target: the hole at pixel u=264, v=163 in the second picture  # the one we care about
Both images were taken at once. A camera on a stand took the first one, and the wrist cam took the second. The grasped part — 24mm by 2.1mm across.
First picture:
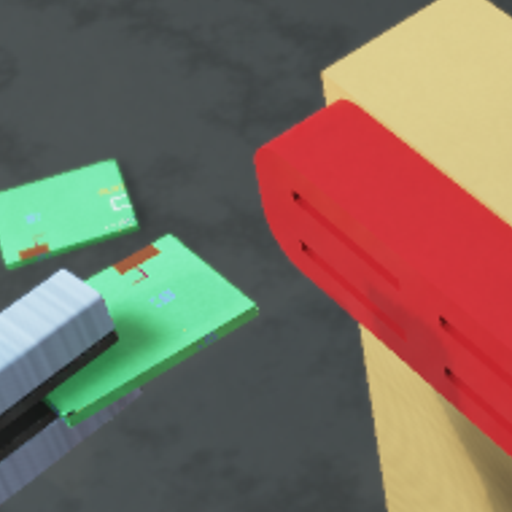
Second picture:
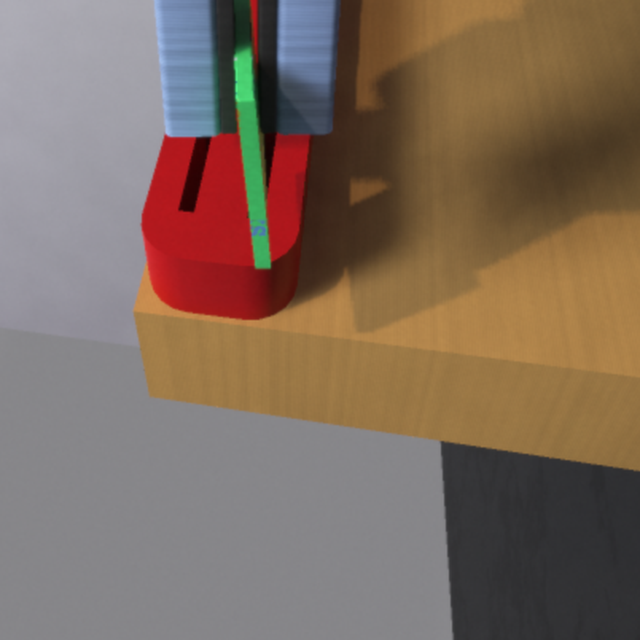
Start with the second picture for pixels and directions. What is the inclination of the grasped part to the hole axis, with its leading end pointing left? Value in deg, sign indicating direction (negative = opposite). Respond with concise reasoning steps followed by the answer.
Leading end at [259, 199]
30 mm back along its center line: [244, 43]
If it were straight, that would be at [256, 39]
The difference has a component of 12.8 px left
At about 8.19 px/mm, that's 12.8 / 8.19 = 1.6 mm
Its rear end leans asin(1.6 / 30) = 3° that way, so its leading end points right
=> -3
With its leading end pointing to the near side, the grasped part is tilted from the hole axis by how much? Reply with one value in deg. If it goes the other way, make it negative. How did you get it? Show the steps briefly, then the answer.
Leading end at [259, 199]
30 mm back along its center line: [244, 43]
If it were straight, that would be at [256, 39]
The difference has a component of 3.3 px to the near side
At about 5.14 px/mm, that's 3.3 / 5.14 = 0.6 mm
Its rear end leans asin(0.6 / 30) = 1° that way, so its leading end points to the far side
=> -1
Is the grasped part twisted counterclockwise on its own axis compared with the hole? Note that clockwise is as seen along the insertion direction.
yes
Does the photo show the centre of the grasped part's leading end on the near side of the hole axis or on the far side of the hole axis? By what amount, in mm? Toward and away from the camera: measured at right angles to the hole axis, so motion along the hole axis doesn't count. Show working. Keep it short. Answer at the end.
The second picture: leading end at [259, 199], hole at [264, 163]
The first picture: leading end at [213, 273], hole at [352, 290]
Let g be the gap along the axis, d the offset away from the second picture's camera, and s the offset to the right in the second picture
s ≈ -0.8 mm
In the second picture it looks -5.3 mm out along the axis: 0.68 g + 0.73 d = -5.3
In the first picture it looks 15.7 mm out along the axis: 0.94 g - 0.24 d + 0.25 s = 15.7
Solving: g = 12.2 mm, d = -18.6 mm
=> 18.6 mm to the near side
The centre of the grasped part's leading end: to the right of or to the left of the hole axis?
left
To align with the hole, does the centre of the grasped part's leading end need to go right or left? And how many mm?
0.8 mm right
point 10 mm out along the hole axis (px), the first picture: [299, 327]
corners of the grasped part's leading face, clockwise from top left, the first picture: [170, 233], [256, 304], [259, 314], [173, 244]
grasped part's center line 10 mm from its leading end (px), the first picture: [157, 305]
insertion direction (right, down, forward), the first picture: [0.73, -0.50, 0.46]
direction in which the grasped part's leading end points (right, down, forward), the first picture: [0.75, -0.45, 0.48]
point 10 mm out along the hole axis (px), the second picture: [263, 121]
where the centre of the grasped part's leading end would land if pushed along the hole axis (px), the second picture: [260, 251]
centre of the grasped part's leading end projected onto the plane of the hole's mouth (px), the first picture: [278, 231]
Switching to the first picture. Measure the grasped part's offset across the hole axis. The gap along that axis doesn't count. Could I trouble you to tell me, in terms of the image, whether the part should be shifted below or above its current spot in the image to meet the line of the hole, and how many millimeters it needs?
Below, 13.8 mm
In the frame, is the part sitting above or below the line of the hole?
Above
